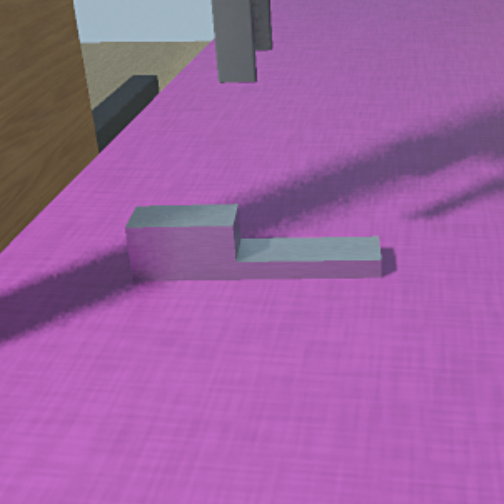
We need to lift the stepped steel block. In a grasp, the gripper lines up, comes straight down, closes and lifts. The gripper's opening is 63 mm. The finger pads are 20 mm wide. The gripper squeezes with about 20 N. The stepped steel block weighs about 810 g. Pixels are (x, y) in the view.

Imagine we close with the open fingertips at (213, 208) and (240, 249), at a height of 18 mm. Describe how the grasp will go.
A finger hits the stepped steel block on the way in.
